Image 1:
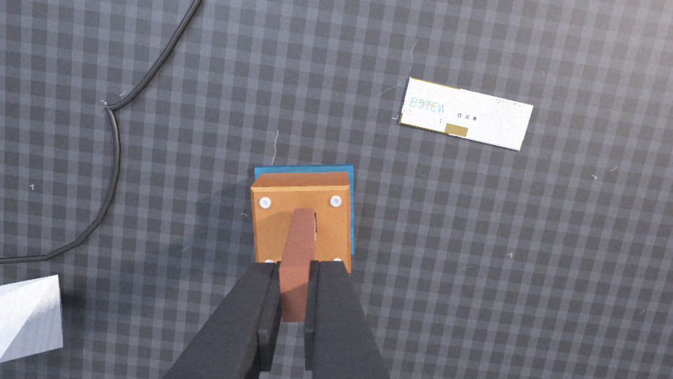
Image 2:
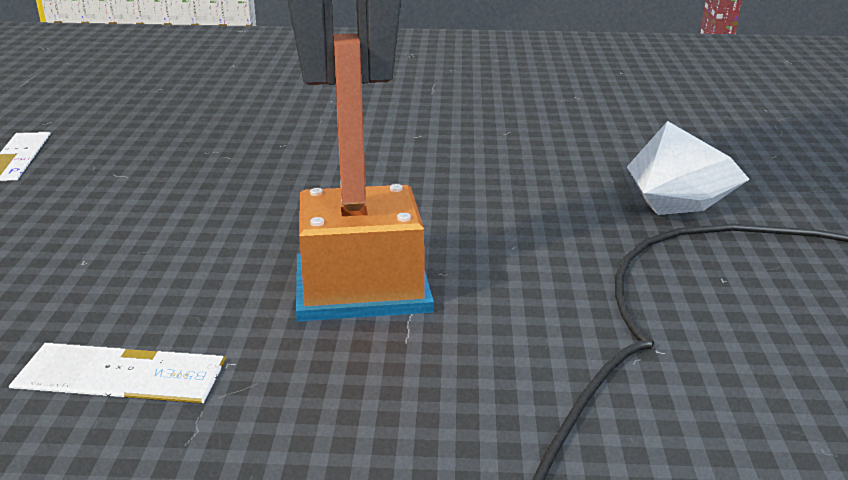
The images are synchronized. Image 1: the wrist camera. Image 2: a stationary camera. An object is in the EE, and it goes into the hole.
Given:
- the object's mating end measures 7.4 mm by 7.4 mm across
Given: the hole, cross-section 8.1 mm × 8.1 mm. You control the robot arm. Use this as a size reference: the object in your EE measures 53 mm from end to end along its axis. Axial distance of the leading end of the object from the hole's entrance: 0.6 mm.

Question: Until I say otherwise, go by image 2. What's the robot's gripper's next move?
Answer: It's lined up and straight, so slide it straight in.
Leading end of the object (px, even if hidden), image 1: (305, 223)
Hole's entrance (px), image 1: (305, 222)
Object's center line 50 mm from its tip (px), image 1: (295, 289)
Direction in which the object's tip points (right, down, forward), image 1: [-0.02, -0.26, 0.97]
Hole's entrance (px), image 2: (354, 210)
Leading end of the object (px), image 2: (353, 209)
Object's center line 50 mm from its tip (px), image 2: (346, 49)
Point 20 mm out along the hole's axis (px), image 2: (351, 150)
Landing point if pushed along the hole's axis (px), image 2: (354, 210)
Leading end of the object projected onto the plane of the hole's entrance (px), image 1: (305, 222)
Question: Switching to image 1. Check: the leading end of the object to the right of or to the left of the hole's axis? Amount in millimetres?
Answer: 0 mm
